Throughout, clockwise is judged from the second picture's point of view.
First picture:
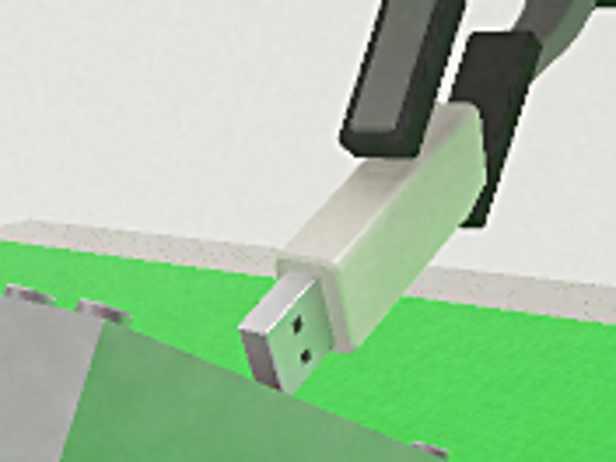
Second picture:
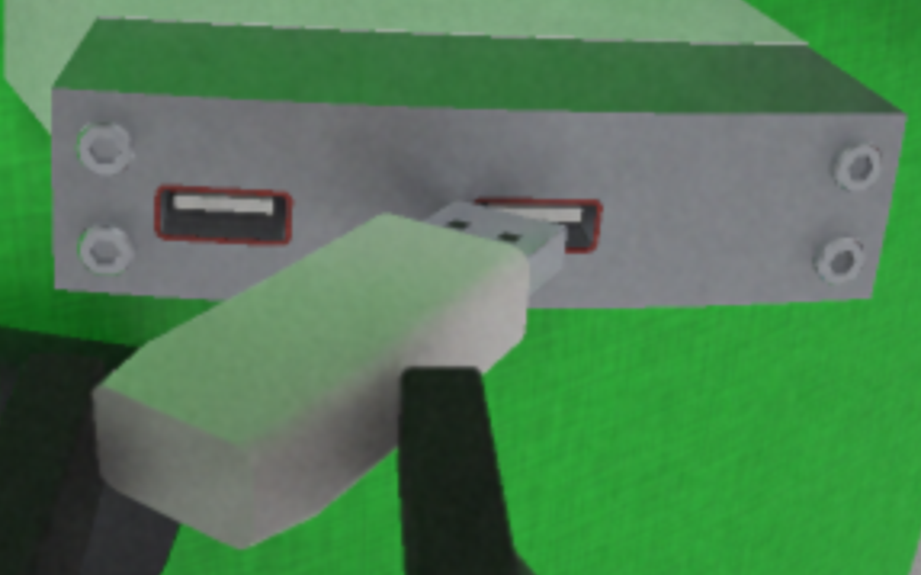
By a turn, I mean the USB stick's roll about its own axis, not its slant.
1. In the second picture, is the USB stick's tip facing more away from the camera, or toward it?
Away

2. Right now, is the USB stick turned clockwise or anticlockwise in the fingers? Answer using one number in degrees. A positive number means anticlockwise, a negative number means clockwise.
-1
